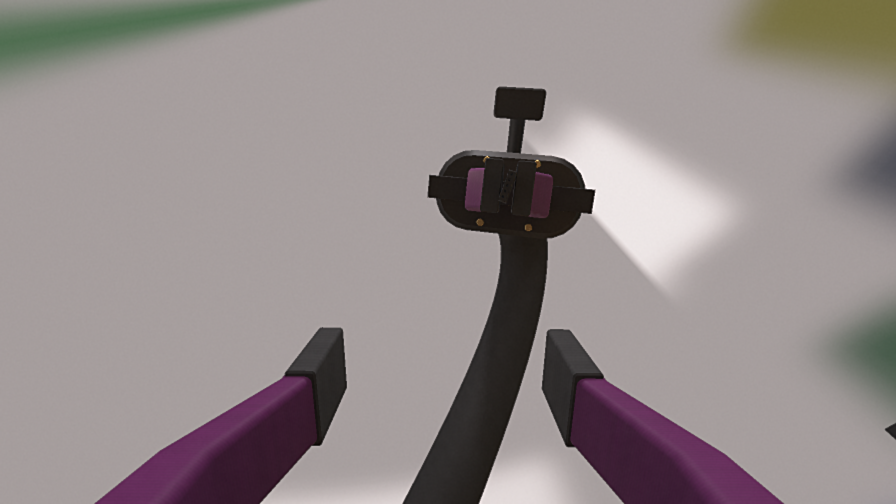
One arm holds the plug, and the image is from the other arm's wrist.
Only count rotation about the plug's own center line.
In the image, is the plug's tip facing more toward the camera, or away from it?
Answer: toward
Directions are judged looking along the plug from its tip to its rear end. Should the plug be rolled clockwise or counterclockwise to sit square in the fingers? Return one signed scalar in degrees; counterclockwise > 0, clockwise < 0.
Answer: 14
